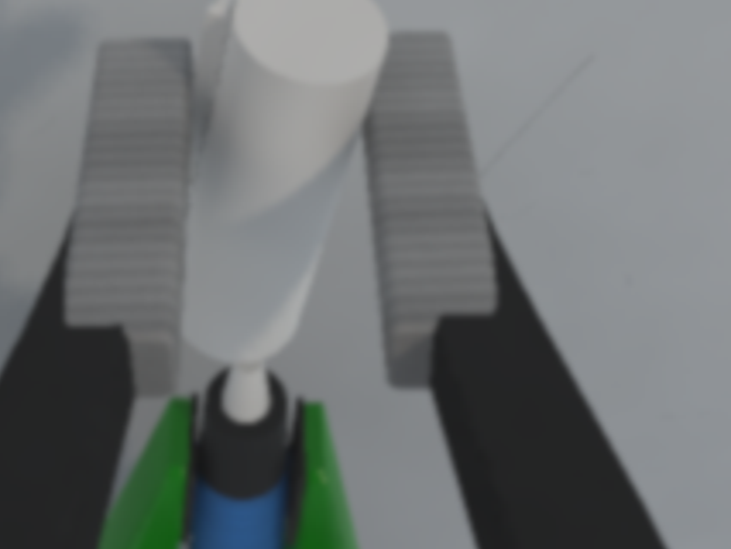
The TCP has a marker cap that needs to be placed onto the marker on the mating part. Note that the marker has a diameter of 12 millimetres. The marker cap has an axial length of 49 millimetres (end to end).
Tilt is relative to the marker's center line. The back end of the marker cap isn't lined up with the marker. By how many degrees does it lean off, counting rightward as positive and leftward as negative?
+7°
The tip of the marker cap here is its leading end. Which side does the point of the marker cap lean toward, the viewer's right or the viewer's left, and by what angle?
The viewer's left, 7°
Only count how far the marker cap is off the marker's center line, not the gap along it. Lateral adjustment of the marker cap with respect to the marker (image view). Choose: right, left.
Right
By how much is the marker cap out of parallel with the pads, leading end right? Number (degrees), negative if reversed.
-11
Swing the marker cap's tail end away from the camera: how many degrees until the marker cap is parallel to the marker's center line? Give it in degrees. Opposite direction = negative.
4
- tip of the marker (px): [248, 360]
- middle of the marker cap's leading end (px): [234, 304]
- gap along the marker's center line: 10.8 mm
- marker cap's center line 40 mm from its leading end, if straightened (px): [248, 57]
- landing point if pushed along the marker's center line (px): [231, 359]
